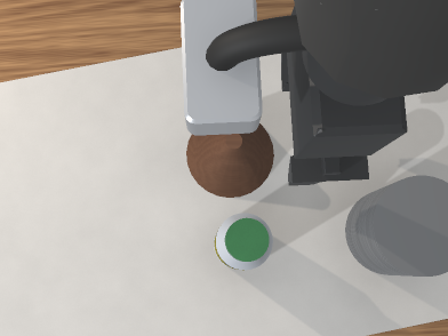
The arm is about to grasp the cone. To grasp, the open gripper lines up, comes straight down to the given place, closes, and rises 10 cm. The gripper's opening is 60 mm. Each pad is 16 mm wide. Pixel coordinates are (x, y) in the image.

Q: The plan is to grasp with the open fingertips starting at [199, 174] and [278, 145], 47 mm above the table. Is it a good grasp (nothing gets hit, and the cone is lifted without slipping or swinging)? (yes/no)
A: no
